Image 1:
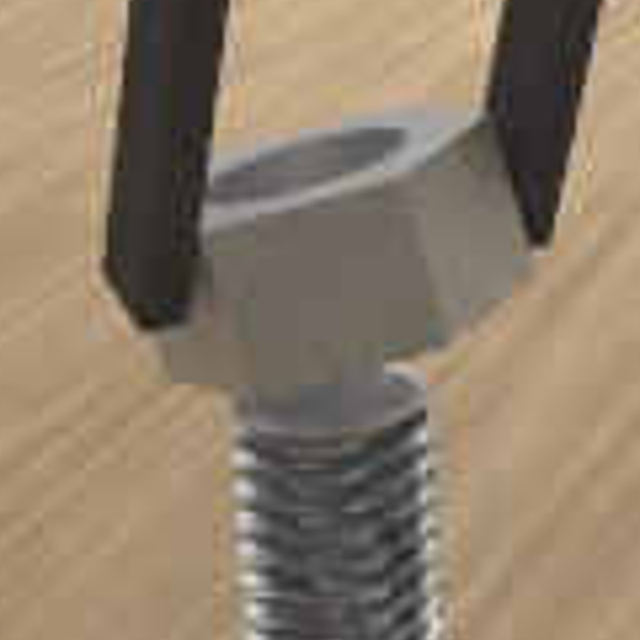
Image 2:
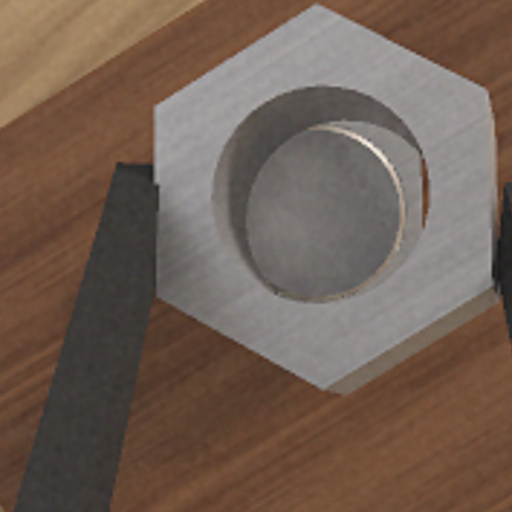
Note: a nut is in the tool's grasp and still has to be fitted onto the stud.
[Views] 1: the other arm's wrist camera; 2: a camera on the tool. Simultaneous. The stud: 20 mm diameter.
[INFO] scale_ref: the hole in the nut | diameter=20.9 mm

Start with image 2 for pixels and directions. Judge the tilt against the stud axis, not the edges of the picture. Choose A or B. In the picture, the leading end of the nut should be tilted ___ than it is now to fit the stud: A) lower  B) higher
B
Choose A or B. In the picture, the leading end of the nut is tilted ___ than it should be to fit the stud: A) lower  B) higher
A
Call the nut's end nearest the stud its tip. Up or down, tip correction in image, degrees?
Up 10°
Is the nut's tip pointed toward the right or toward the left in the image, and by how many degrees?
Toward the right, 10°
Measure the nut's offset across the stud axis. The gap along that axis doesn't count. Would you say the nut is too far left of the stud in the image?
No
